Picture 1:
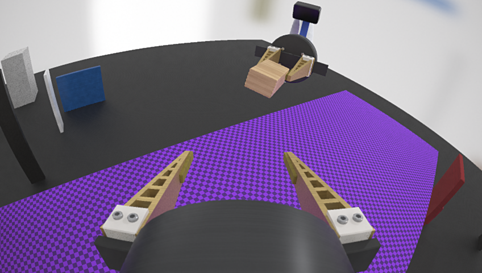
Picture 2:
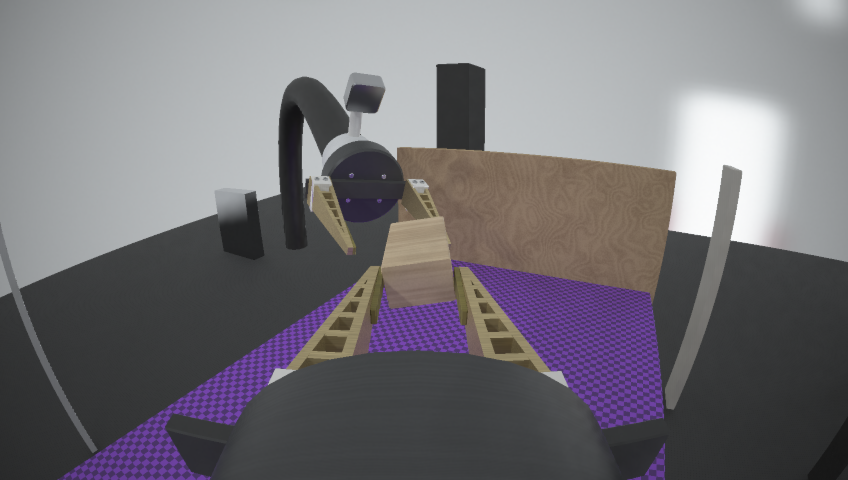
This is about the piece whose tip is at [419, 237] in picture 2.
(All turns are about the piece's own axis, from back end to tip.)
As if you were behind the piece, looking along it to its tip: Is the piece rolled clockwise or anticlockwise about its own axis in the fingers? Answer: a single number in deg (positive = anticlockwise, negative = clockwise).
9
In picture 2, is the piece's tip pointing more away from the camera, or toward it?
Away
